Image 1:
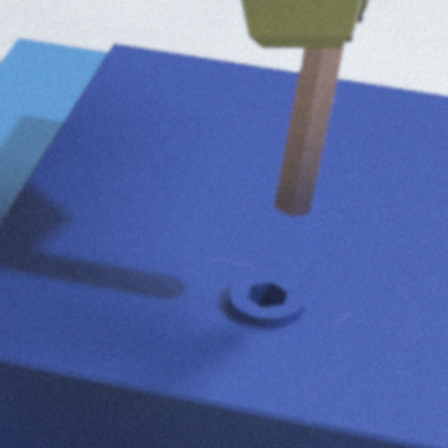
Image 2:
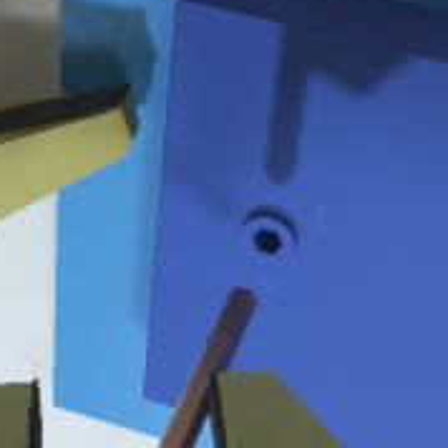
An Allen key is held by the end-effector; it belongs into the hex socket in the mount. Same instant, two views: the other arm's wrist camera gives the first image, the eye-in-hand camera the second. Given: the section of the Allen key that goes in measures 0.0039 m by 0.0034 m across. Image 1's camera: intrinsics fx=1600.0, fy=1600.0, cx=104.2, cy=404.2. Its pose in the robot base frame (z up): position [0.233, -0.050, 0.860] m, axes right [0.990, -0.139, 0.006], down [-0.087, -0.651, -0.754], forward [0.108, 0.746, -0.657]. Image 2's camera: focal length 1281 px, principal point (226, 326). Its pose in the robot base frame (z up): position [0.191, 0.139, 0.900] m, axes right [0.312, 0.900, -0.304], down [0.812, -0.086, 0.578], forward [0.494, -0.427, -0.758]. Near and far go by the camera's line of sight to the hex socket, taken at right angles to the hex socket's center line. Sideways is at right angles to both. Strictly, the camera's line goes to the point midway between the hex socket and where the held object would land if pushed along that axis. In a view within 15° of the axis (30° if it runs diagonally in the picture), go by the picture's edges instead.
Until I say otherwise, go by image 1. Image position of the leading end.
(292, 206)
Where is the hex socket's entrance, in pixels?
(267, 295)
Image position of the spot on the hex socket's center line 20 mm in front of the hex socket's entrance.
(283, 118)
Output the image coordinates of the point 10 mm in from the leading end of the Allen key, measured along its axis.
(310, 114)
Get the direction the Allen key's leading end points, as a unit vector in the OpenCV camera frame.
[-0.09, 0.75, 0.66]
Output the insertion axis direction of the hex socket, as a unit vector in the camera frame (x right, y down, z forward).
[-0.01, 0.75, 0.66]
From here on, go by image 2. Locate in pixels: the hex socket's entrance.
(267, 241)
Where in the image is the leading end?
(243, 297)
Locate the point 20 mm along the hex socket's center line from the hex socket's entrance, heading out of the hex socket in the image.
(220, 330)
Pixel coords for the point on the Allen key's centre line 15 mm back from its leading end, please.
(207, 377)
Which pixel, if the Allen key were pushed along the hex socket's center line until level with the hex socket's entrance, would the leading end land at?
(267, 251)
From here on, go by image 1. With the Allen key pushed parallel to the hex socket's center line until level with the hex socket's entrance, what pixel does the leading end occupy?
(283, 297)
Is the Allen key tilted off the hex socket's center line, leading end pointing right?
no
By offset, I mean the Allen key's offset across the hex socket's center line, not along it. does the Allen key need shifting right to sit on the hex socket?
no
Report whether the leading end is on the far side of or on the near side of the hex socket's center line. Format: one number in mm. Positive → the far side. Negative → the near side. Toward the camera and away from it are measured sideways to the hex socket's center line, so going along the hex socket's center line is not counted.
-0.1
